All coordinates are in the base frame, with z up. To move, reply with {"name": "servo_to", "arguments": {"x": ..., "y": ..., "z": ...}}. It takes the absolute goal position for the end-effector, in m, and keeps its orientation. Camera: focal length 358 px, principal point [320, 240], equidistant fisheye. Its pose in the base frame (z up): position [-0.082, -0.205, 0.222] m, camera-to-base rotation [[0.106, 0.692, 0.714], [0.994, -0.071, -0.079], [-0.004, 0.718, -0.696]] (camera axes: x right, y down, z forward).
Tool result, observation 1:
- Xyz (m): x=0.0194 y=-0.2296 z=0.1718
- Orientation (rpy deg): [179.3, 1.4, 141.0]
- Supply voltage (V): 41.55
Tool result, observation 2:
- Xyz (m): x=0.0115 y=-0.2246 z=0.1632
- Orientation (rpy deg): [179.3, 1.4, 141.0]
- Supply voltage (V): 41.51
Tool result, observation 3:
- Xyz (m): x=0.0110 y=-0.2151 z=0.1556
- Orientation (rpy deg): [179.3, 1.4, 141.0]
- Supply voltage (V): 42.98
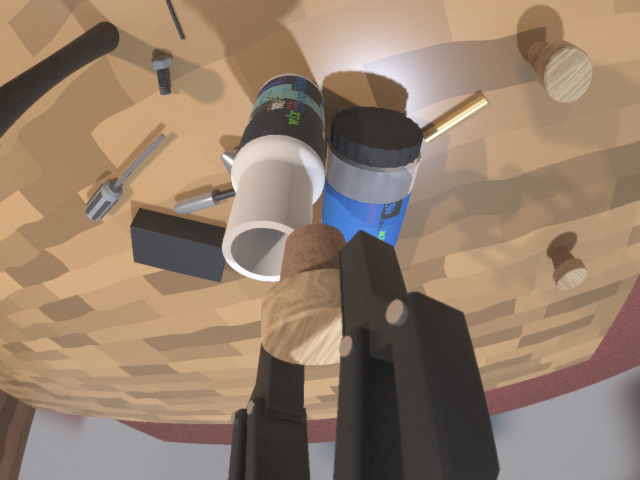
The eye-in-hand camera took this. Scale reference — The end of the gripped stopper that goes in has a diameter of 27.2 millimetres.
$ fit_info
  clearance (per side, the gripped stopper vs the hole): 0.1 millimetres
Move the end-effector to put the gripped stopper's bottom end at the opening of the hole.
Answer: {"name": "servo_to", "arguments": {"x": 0.0168, "y": -0.2345, "z": 0.1534}}
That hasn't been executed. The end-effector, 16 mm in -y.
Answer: {"name": "servo_to", "arguments": {"x": 0.0110, "y": -0.2311, "z": 0.1556}}
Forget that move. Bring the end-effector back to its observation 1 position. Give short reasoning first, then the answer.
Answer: Now at x=0.0110 y=-0.2151 z=0.1556
Move by x=0.0084 y=-0.0145 z=0.0162
x: 0.0110 + 0.0084 = 0.0194
y: -0.2151 - 0.0145 = -0.2296
z: 0.1556 + 0.0162 = 0.1718
Answer: {"name": "servo_to", "arguments": {"x": 0.0194, "y": -0.2296, "z": 0.1718}}
